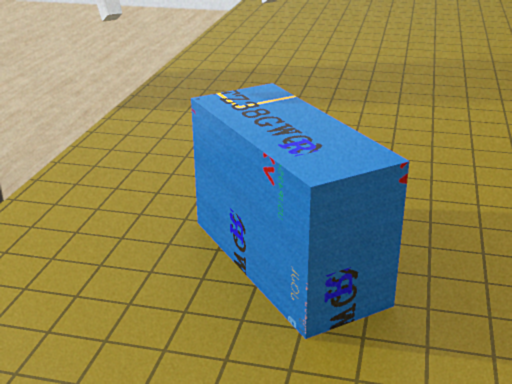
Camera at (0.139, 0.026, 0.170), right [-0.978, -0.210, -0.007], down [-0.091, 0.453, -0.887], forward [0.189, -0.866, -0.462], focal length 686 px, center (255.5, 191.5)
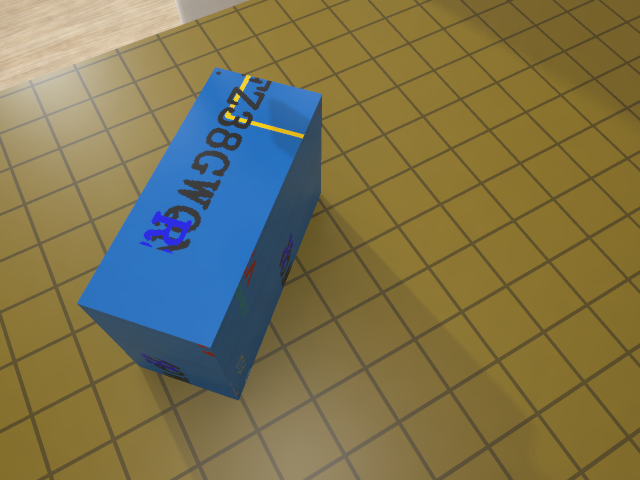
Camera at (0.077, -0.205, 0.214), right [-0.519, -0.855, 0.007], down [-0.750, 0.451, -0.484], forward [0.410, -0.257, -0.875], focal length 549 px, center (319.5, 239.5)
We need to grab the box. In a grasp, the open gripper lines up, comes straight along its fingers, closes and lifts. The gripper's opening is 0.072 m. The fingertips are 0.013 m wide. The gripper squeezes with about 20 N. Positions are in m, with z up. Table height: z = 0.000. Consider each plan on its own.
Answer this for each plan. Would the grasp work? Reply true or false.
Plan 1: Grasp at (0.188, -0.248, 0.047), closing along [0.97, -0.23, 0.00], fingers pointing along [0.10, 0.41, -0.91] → false
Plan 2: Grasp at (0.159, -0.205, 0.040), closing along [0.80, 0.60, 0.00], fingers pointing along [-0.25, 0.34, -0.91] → true
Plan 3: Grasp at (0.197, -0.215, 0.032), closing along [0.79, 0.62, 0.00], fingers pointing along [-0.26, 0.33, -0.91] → false
